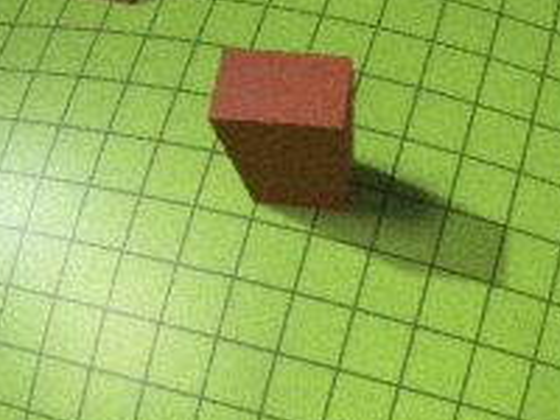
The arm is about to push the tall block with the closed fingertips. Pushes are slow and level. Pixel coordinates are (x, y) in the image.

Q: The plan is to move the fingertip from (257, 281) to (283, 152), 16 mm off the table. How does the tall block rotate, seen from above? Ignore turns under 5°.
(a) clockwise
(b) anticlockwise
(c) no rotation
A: a
